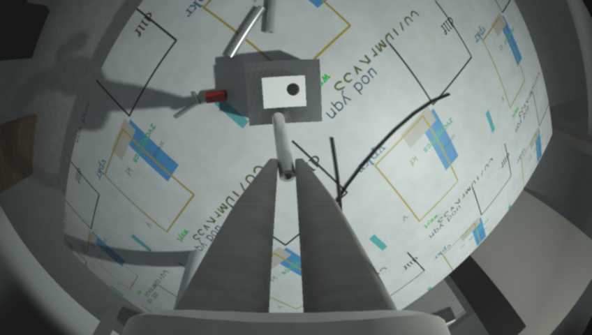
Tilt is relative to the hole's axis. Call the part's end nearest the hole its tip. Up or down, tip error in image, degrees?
Up 22°
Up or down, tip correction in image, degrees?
Down 22°
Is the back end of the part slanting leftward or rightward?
It slants rightward.
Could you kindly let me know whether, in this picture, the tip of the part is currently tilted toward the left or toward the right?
The tip is tilted toward the left.
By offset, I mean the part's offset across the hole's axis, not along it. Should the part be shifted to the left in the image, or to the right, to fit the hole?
It should be shifted to the right.
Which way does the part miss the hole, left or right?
left
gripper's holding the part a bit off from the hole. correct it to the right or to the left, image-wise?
to the right
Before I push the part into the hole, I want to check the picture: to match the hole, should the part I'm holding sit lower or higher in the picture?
higher
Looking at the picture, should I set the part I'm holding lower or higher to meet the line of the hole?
higher
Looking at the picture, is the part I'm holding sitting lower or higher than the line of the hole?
lower
